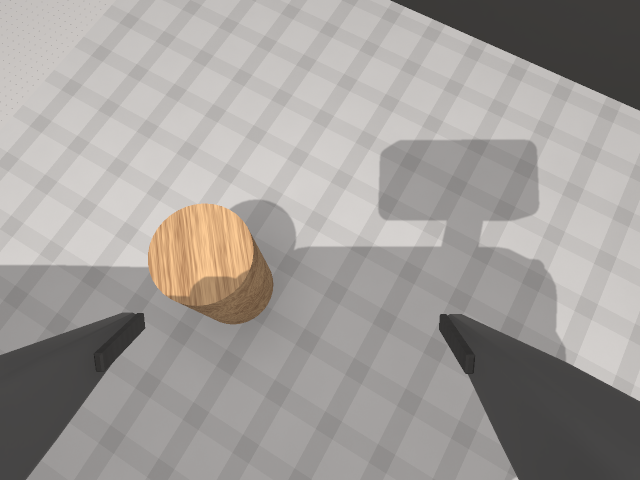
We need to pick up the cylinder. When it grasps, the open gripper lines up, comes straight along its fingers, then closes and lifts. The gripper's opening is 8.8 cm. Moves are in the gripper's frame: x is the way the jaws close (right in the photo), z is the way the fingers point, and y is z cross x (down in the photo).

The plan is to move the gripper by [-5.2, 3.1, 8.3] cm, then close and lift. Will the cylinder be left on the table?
Yes.

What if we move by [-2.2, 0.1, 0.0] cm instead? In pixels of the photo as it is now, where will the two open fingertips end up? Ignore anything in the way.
[72, 324] and [363, 325]

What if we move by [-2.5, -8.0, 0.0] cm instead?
[20, 33] and [360, 32]
